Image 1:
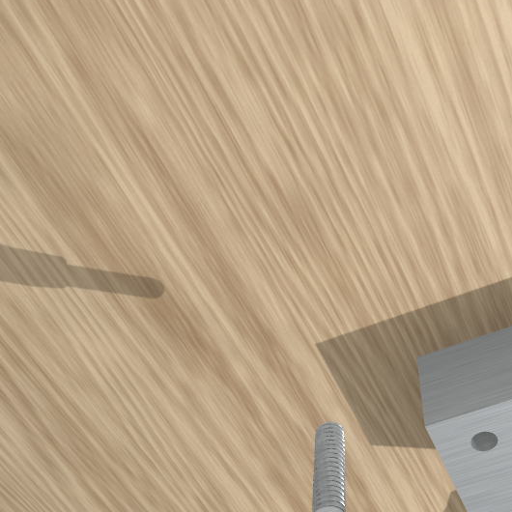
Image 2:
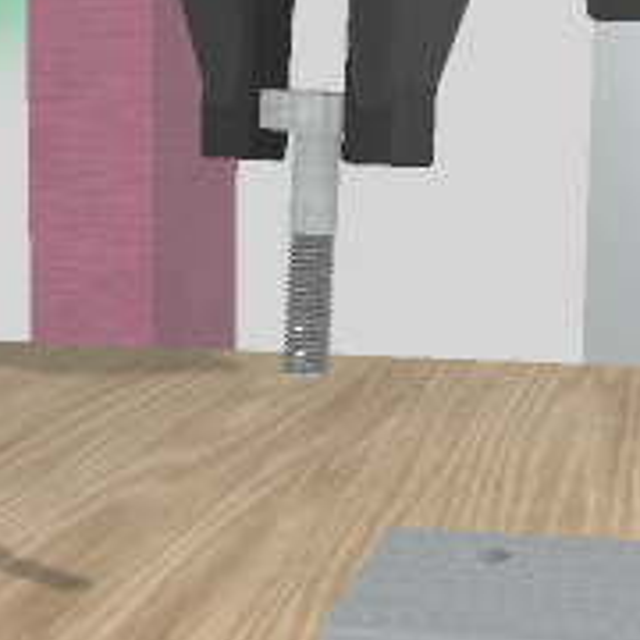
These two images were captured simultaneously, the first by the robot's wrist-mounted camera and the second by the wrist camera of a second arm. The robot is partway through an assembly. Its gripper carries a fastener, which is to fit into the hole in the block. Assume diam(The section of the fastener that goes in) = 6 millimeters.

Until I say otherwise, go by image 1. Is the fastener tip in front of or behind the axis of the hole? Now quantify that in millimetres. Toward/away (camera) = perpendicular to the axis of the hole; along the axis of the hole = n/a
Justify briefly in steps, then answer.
Image 1: leading end at (329, 431), hole at (484, 441)
Image 2: leading end at (305, 374), hole at (480, 555)
Let g be the gap along the axis, d the offset away from image 1's camera, and s the offset to the right in image 1
s ≈ -33.7 mm
In image 1 it looks -7.1 mm out along the axis: 0.77 g + 0.64 d + 0.09 s = -7.1
In image 2 it looks 21.7 mm out along the axis: 0.97 g - 0.24 d - 0.1 s = 21.7
Solving: g = 13.4 mm, d = -22.4 mm
Answer: in front, 22.4 mm

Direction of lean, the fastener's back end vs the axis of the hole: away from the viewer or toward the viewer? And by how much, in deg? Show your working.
If it were straight, the fastener would be seen about 48° from end-on
It's seen about 48° from end-on
Its back end leans 48 - 48 = 0°
Answer: 0°

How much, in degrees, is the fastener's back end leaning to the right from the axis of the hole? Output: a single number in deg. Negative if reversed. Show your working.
Leading end at (329, 431)
10 mm back along its center line: (329, 476)
If it were straight, that would be at (326, 476)
The difference has a component of 2.8 px to the right
At about 5.37 px/mm, that's 2.8 / 5.37 = 0.5 mm
Its back end leans asin(0.5 / 10) = 3° that way, so its leading end points to the left
Answer: 3
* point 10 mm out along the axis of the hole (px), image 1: (493, 479)
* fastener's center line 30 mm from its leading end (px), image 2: (317, 133)
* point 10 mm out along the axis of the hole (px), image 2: (482, 462)
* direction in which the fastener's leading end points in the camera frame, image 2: [-0.06, 0.98, 0.18]
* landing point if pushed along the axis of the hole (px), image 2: (304, 480)
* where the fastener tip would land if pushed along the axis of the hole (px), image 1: (333, 382)
